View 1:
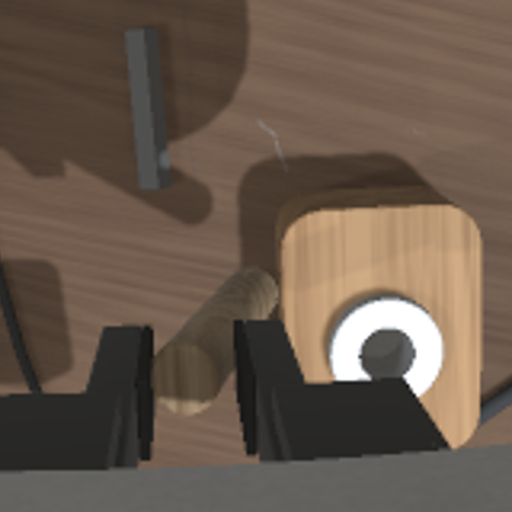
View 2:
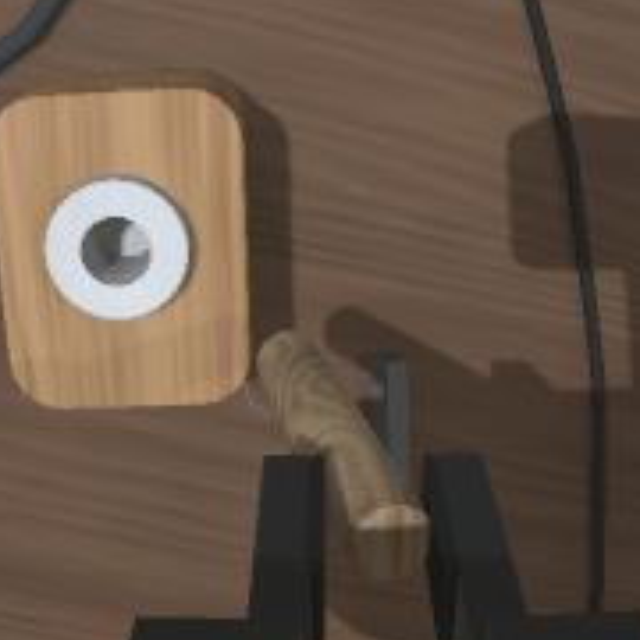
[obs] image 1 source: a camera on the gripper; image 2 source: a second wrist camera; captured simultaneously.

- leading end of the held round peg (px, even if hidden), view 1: (251, 292)
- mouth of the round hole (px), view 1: (387, 355)
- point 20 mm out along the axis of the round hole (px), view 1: (400, 382)
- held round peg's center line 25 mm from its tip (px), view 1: (230, 319)
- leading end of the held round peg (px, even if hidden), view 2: (288, 358)
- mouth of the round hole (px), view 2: (115, 251)
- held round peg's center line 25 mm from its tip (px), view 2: (320, 417)
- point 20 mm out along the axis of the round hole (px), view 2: (102, 285)
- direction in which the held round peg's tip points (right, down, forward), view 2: [-0.24, -0.35, 0.90]
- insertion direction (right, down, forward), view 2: [-0.06, -0.35, 0.94]
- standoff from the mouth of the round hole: 0.87 cm
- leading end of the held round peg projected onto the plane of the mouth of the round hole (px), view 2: (286, 341)
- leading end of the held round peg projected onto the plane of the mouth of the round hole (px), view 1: (251, 283)
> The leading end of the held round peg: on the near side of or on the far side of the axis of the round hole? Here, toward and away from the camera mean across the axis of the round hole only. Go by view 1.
near side
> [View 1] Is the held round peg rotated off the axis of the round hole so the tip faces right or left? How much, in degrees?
right, 9.7 degrees
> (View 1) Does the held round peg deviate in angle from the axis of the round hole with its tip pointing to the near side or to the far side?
far side
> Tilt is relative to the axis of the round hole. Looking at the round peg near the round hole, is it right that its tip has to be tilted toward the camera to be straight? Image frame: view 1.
Yes
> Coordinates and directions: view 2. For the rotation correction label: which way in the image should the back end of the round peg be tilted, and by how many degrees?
Left, 10.4°
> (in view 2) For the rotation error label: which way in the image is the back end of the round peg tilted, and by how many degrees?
Right, 10.4°
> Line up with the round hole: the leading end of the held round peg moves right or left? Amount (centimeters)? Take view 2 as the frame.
left, 3.44 cm
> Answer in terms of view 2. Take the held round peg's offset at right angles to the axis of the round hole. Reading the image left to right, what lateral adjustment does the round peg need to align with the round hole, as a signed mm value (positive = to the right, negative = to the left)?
-34.4 mm
